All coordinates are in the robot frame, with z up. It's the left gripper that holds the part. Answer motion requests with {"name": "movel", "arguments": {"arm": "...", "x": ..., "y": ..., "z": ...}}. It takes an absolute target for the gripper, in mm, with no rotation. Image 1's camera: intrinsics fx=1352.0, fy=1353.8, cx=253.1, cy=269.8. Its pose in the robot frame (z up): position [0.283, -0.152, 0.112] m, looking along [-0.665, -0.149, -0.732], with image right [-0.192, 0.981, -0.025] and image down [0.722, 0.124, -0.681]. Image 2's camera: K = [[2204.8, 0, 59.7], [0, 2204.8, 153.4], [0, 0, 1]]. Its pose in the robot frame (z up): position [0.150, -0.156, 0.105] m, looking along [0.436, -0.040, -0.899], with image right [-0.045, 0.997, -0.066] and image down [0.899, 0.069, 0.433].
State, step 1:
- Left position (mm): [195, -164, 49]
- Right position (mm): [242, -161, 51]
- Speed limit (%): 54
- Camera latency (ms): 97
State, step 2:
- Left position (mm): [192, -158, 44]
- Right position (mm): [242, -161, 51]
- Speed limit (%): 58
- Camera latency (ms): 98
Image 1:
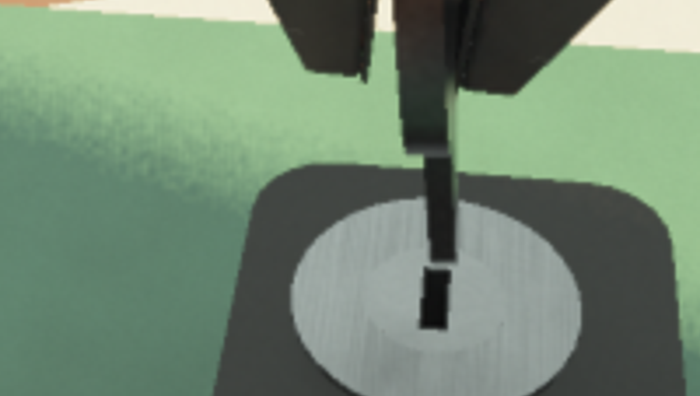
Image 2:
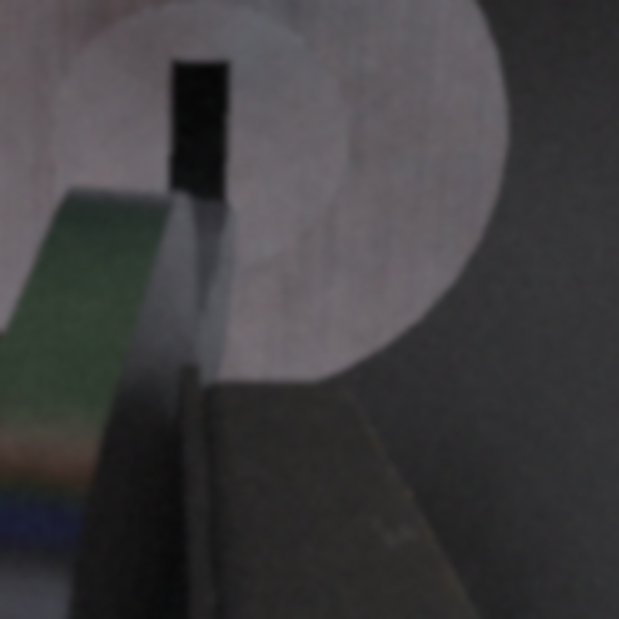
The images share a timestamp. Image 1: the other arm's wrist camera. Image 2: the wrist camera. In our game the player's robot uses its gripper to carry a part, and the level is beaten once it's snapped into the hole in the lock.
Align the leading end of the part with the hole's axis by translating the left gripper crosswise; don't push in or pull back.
{"name": "movel", "arguments": {"arm": "left", "x": 191, "y": -159, "z": 44}}
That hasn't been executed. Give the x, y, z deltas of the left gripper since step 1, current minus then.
[-3, 6, -5]
